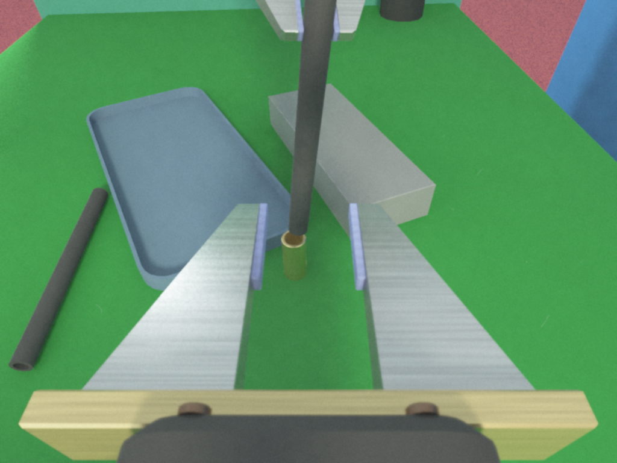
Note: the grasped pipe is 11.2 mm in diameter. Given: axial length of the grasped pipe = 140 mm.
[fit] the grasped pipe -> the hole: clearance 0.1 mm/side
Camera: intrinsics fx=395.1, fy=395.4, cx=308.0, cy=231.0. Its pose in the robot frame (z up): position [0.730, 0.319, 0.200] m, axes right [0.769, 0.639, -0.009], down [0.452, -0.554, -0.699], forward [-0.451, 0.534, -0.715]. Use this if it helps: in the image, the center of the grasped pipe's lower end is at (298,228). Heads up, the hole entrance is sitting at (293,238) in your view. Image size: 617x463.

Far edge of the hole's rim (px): (293,231)
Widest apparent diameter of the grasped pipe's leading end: 20 px
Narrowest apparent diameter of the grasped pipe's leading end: 15 px
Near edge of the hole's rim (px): (294,245)
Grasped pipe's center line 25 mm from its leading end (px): (301,196)
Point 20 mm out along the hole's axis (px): (292,213)
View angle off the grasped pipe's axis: 42°
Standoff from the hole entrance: 8.6 mm
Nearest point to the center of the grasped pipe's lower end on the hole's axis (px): (293,227)

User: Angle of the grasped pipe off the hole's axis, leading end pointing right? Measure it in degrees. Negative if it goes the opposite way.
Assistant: -5

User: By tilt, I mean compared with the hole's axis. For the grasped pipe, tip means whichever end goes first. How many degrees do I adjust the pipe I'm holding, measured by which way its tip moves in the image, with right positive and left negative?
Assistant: 5°

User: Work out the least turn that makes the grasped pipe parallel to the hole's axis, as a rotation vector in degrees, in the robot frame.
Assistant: [1, -6, 0]

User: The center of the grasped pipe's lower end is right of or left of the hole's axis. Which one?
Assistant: Right

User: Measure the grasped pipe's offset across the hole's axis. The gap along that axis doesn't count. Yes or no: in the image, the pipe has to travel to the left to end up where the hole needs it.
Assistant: Yes

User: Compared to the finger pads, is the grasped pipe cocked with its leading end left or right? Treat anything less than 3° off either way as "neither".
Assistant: neither

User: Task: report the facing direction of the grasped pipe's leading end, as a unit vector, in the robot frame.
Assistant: [-0.11, -0.02, -0.99]

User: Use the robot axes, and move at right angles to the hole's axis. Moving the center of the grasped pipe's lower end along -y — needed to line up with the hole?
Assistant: Yes

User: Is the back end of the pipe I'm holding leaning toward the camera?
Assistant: Yes.

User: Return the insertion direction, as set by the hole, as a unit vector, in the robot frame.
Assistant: [0.00, 0.00, -1.00]
